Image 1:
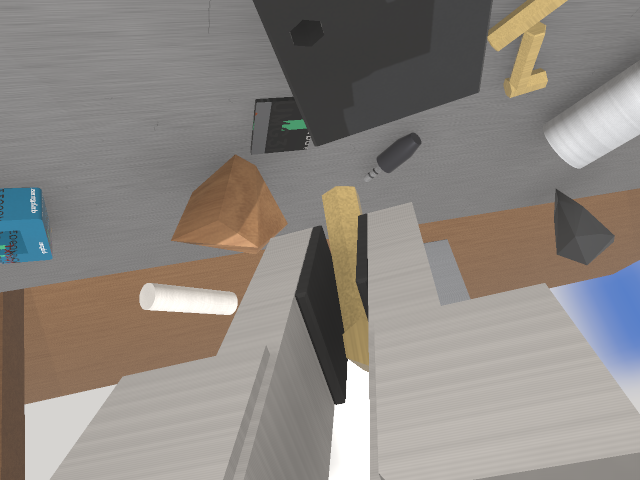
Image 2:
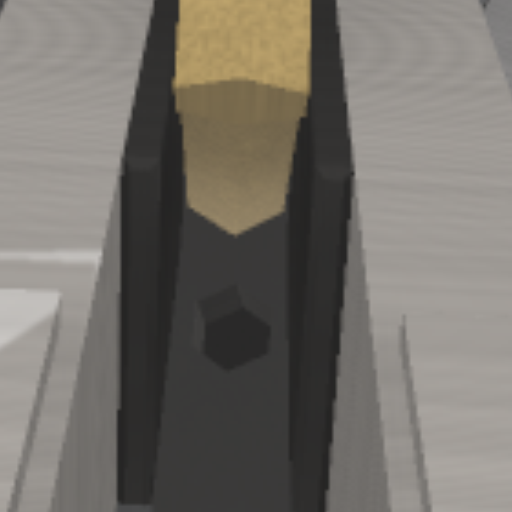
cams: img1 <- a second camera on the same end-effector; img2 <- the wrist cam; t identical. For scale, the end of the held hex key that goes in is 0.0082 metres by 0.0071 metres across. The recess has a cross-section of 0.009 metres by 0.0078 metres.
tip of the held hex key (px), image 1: (340, 193)
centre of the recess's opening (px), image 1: (307, 33)
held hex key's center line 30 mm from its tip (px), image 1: (366, 333)
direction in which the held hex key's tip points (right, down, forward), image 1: [-0.15, -0.89, 0.44]
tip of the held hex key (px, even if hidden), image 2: (236, 183)
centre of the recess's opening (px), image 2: (232, 327)
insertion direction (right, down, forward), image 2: [0.11, 0.43, 0.89]
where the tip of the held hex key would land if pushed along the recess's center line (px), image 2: (268, 321)
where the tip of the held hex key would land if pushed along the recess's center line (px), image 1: (293, 41)
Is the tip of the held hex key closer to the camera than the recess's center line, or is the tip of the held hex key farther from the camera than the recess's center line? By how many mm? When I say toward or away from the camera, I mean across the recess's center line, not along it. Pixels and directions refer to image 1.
farther, 1 mm
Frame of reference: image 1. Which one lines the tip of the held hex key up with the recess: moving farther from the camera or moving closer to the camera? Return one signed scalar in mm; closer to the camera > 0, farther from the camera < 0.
1
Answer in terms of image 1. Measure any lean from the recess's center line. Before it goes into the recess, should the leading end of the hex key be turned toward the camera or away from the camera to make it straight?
toward
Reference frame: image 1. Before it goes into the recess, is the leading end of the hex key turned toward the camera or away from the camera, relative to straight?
away
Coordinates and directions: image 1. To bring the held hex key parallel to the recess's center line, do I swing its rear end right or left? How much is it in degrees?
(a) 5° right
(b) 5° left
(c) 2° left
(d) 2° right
a
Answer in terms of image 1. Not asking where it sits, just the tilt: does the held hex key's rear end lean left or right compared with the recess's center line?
left
